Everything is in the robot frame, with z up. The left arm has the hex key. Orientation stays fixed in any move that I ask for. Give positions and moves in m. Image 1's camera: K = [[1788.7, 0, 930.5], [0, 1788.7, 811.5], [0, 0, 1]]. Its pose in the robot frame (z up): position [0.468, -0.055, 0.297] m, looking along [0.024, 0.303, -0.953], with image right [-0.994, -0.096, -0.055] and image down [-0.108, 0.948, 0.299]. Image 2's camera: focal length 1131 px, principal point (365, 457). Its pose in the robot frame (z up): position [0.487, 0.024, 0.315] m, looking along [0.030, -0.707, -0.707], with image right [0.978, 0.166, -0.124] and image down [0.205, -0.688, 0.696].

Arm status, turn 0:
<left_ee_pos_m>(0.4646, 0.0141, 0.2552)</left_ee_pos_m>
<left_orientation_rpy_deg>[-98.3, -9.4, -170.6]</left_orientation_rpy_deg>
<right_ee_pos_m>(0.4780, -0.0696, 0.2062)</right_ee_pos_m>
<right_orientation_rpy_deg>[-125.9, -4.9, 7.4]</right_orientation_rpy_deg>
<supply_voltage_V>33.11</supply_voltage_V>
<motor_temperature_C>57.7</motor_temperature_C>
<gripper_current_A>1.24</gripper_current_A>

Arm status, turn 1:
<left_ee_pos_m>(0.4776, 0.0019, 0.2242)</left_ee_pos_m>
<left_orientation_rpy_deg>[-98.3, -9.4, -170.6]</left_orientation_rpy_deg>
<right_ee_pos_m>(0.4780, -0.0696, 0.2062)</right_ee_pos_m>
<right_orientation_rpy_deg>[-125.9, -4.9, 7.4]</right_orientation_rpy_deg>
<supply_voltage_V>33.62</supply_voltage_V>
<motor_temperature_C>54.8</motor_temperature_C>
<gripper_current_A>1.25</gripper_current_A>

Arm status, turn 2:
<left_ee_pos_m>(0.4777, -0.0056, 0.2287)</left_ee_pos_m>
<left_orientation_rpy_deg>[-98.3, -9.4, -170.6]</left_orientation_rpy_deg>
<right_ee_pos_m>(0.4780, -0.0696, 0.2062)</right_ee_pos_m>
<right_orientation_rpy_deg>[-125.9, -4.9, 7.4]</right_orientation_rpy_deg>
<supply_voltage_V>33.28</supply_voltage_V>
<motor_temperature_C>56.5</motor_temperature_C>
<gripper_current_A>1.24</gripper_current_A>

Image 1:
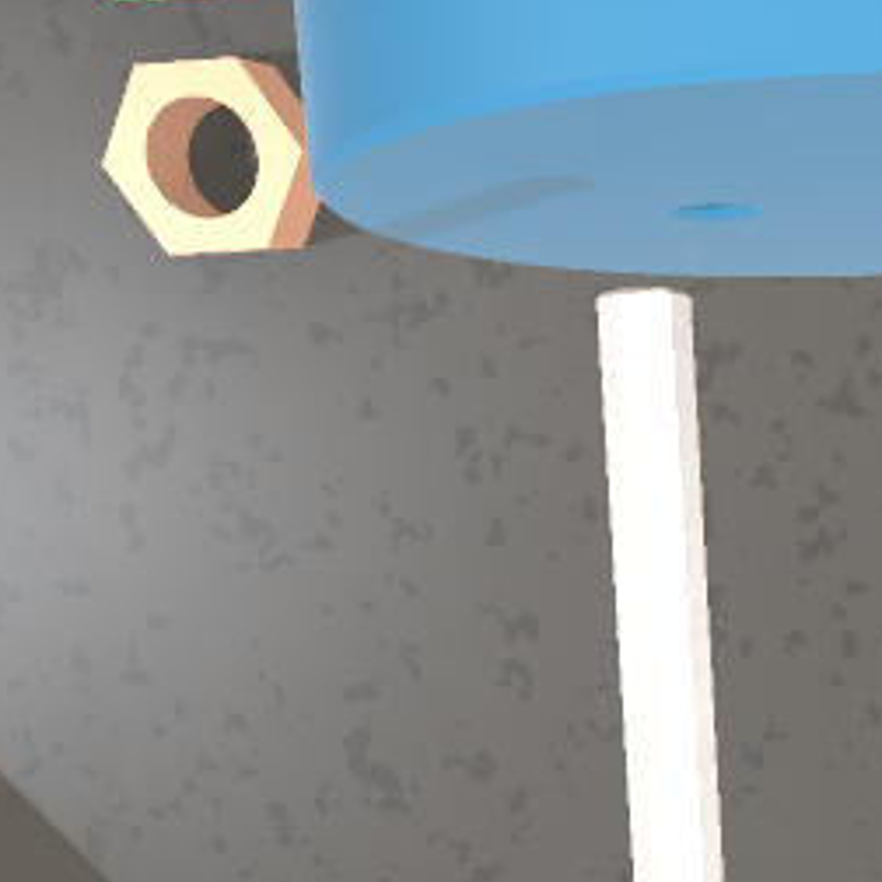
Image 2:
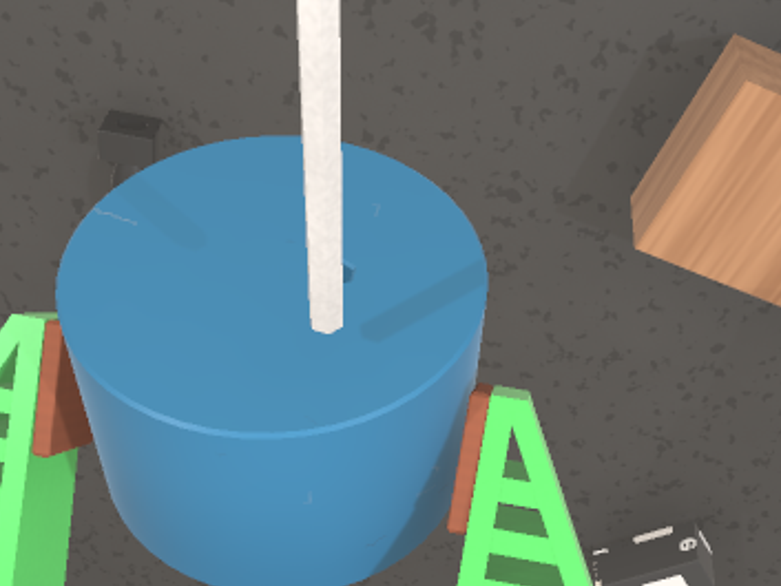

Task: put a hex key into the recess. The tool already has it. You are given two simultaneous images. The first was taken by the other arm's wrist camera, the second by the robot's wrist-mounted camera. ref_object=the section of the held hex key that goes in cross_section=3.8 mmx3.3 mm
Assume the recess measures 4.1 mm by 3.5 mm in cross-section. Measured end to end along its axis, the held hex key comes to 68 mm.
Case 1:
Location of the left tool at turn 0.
(0.4646, 0.0141, 0.2552)

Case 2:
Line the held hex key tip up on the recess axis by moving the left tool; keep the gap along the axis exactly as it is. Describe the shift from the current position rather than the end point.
(-0.0012, 0.0018, -0.0134)
